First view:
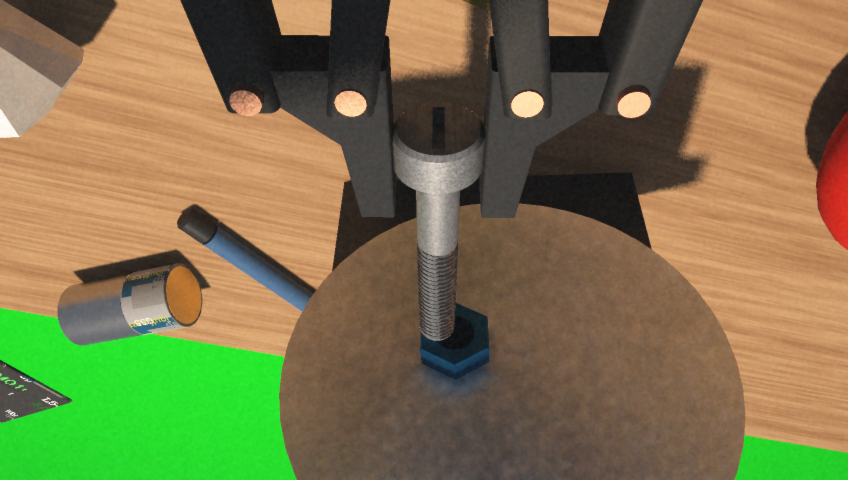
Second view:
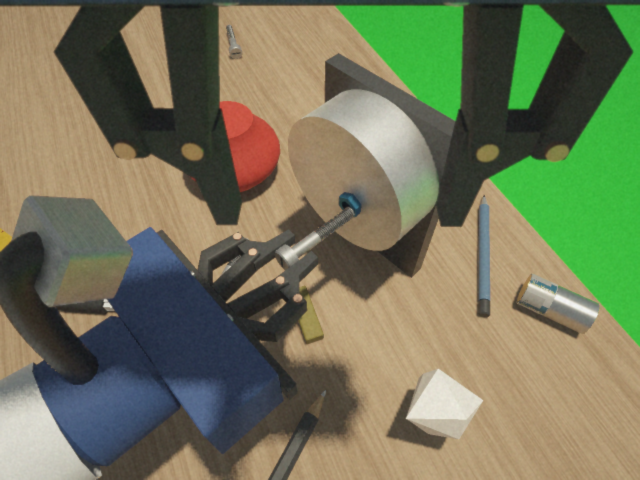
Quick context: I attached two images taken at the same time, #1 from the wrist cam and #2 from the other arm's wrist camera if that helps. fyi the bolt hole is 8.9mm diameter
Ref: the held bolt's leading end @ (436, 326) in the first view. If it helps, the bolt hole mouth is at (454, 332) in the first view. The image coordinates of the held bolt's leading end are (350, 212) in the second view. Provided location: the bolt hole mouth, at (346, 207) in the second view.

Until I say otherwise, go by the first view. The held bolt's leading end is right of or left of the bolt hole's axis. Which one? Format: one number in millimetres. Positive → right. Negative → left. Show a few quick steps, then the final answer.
Tip at (436, 326), bolt hole at (454, 332)
Gap along the axis ≈ 0.3 mm
Pushed straight in, it lands at (436, 327)
Its miss has a component of 17.0 px left
Scale that way ≈ 4.52 px/mm
Offset = 17.0 / 4.52 = 3.8 mm
Answer: -3.8

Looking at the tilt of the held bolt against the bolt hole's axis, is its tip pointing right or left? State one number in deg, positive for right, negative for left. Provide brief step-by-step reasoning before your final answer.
Tip at (436, 326)
50 mm back along its center line: (438, 157)
If it were straight, that would be at (422, 157)
The difference has a component of 16.2 px right
At about 5.96 px/mm, that's 16.2 / 5.96 = 2.7 mm
Its rear end leans asin(2.7 / 50) = 3° that way, so its tip points left
Answer: -3

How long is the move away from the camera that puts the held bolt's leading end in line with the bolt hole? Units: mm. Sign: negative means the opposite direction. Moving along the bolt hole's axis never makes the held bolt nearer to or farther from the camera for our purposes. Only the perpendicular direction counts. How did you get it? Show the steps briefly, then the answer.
The first view: tip at (436, 326), bolt hole at (454, 332)
The second view: tip at (350, 212), bolt hole at (346, 207)
Let g be the gap along the axis, d the offset away from the first view's camera, and s the offset to the right in the first view
s ≈ -3.8 mm
In the first view it looks 1.5 mm out along the axis: 0.56 g + 0.83 d + 0.02 s = 1.5
In the second view it looks 0.1 mm out along the axis: 0.87 g + 0.42 d + 0.25 s = 0.1
Solving: g = 0.4 mm, d = 1.6 mm
Answer: -1.6
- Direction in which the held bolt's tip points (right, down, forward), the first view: [0.01, 0.66, 0.75]
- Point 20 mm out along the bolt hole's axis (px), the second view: (324, 224)
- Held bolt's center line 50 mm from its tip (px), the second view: (290, 256)
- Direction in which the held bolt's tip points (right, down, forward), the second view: [0.74, -0.55, 0.40]
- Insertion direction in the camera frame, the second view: [0.70, -0.58, 0.42]
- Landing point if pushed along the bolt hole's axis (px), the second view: (350, 211)

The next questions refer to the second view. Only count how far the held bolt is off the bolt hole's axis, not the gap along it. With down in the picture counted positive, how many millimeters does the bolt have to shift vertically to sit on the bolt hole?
-4.1 mm
